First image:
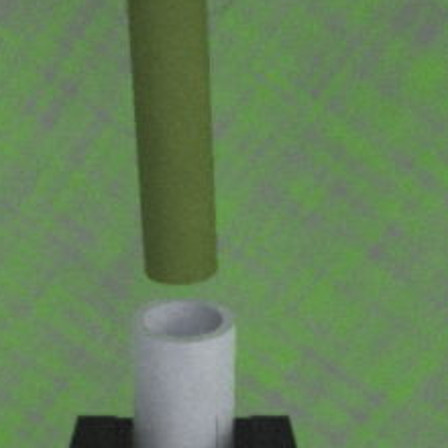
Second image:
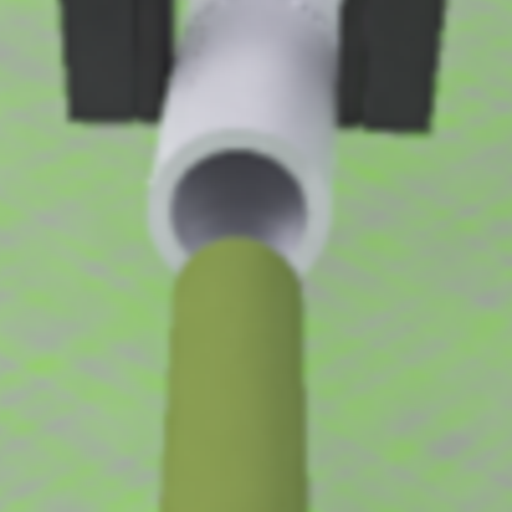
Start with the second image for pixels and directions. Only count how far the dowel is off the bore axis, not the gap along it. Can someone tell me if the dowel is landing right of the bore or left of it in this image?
It's landing right of it.
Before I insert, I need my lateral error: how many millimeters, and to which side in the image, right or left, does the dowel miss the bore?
0.7 mm, right
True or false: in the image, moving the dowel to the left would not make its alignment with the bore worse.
True
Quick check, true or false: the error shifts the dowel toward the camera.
False
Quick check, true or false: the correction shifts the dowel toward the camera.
True
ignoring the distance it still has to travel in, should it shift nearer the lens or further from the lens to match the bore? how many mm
nearer the lens, 4.0 mm
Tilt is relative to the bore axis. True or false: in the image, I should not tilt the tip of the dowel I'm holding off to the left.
True
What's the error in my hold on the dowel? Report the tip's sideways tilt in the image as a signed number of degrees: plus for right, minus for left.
-2.8°
